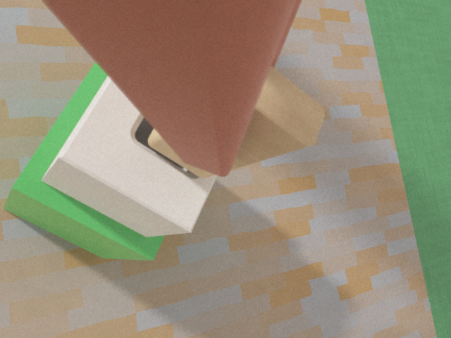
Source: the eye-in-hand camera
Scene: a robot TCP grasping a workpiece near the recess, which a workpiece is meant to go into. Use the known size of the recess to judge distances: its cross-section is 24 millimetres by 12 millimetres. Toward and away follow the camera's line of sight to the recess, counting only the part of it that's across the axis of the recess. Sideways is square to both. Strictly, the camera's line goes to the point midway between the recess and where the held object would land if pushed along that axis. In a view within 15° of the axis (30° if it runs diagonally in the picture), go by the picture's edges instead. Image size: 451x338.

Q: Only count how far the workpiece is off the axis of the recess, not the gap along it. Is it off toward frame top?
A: No
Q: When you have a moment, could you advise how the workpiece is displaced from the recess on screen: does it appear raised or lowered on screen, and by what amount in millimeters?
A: Lowered, 3.5 mm
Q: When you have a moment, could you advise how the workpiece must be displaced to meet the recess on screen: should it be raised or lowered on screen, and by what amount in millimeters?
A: Raised, 3.5 mm
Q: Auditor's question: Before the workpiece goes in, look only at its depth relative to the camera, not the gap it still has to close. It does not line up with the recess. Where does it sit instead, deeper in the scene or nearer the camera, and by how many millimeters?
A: Deeper in the scene, 1.4 mm
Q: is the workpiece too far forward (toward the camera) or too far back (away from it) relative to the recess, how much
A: too far back, 1.4 mm
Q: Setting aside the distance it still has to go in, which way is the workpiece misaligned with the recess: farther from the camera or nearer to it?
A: Farther
